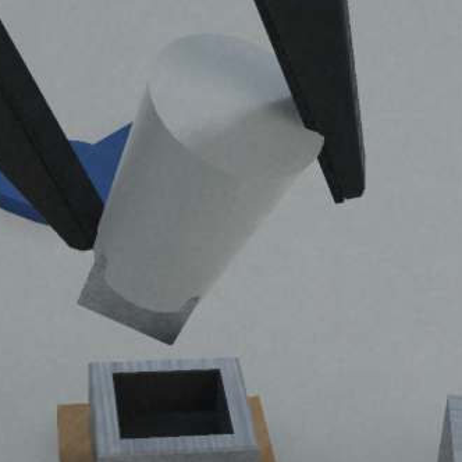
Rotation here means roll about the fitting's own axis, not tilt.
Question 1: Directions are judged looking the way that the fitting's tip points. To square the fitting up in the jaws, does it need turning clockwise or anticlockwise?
Anticlockwise

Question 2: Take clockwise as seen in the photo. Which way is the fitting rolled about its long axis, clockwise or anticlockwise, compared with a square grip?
Clockwise

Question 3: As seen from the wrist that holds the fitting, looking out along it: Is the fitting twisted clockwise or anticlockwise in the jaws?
Clockwise

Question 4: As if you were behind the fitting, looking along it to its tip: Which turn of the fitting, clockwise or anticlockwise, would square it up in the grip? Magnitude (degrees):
Anticlockwise, 12 degrees
